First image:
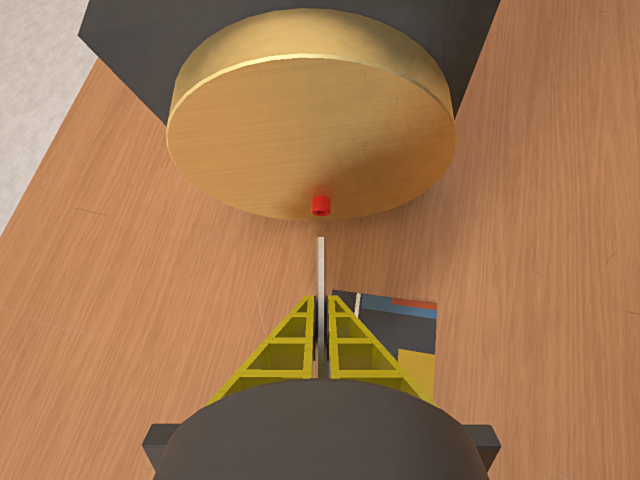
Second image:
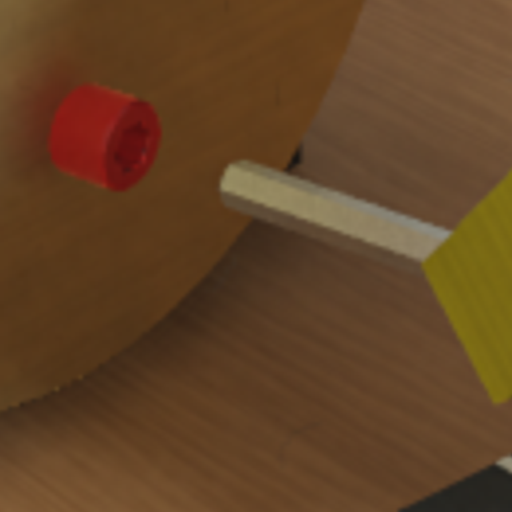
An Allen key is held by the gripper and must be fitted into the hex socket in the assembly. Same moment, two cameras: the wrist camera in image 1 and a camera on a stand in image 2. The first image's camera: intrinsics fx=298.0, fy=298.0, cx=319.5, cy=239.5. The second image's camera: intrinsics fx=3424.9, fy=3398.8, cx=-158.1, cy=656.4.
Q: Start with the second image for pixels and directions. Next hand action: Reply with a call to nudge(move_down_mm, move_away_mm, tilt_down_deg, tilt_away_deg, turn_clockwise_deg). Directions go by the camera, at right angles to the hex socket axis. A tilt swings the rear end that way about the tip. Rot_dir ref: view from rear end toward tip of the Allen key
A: nudge(0.0, 0.1, 0, 0, -9)

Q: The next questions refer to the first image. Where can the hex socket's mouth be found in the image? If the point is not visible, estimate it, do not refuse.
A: [321, 212]

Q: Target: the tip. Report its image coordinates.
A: [321, 237]

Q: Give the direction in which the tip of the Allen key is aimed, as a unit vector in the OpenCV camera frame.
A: [0.00, -0.95, 0.31]

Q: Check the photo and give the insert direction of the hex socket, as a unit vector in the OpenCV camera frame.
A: [0.00, -0.95, 0.31]

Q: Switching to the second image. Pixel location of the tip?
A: [232, 182]

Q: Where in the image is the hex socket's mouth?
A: [132, 147]

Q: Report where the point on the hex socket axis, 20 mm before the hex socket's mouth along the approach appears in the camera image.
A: [294, 204]

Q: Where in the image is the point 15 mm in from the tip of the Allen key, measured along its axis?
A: [357, 226]

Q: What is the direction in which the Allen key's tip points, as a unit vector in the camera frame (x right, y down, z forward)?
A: [-0.71, -0.36, 0.60]

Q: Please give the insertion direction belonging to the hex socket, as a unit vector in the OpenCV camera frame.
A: [-0.71, -0.36, 0.60]

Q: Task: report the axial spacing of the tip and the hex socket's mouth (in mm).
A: 13 mm

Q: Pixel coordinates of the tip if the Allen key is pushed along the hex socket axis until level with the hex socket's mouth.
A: [132, 146]

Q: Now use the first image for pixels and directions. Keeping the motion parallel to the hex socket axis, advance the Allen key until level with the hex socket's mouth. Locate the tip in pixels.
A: [321, 212]
